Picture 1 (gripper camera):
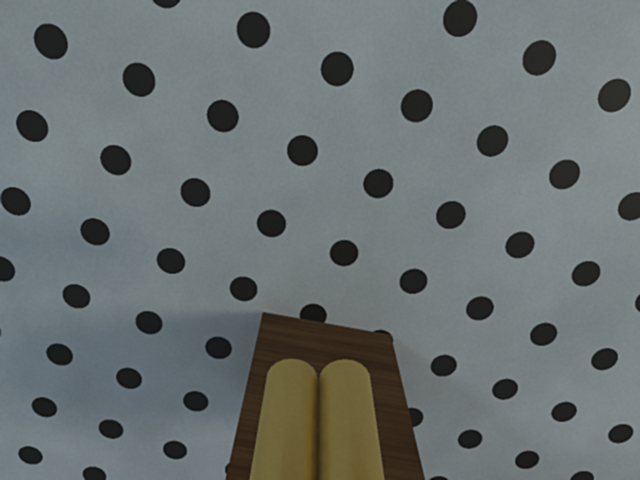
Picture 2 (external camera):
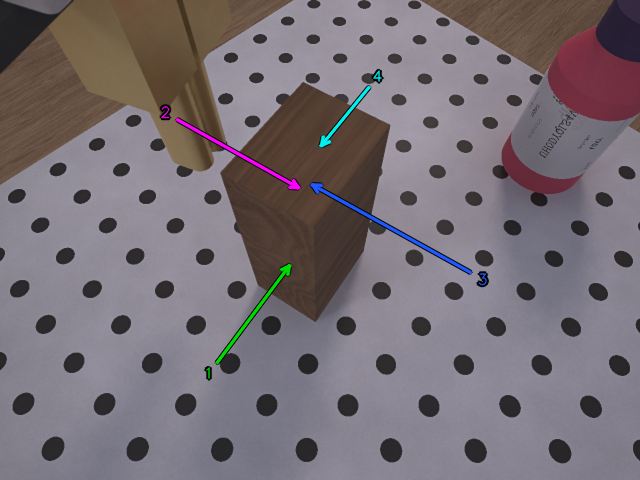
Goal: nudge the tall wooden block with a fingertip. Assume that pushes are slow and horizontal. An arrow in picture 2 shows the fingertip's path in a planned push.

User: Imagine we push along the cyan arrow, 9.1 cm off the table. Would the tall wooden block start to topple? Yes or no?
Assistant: Yes
